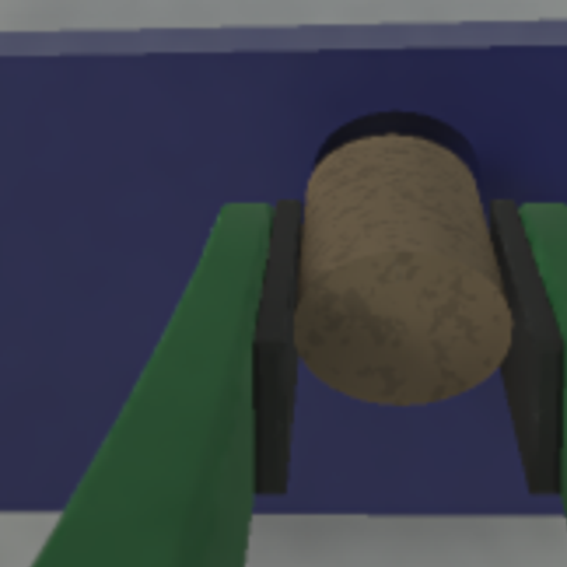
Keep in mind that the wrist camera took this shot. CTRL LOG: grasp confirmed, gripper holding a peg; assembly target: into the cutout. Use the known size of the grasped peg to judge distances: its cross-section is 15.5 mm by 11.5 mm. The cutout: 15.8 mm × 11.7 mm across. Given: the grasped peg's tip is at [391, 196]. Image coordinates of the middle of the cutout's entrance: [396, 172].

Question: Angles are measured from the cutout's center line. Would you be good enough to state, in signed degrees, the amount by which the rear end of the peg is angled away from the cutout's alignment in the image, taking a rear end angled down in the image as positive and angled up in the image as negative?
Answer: +3.9°
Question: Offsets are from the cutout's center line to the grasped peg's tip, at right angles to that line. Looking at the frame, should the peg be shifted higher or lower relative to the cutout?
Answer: Higher
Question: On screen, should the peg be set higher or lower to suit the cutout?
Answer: higher
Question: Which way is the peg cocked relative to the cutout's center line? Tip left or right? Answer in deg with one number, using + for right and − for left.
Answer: -5.9
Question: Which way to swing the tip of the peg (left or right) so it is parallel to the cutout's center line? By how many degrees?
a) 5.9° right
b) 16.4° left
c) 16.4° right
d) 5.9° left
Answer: a
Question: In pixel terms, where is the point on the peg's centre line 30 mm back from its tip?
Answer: [400, 300]
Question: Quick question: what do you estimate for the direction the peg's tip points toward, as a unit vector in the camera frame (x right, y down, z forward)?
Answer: [0.00, -0.22, 0.97]
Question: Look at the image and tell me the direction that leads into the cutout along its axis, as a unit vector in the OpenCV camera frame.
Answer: [0.10, -0.16, 0.98]
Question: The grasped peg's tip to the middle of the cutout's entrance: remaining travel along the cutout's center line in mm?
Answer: Can't tell exactly when looking along the axis: roughly 0 to 13 mm. A side view would help.
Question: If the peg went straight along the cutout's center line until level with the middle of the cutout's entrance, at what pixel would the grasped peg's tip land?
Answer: [396, 185]
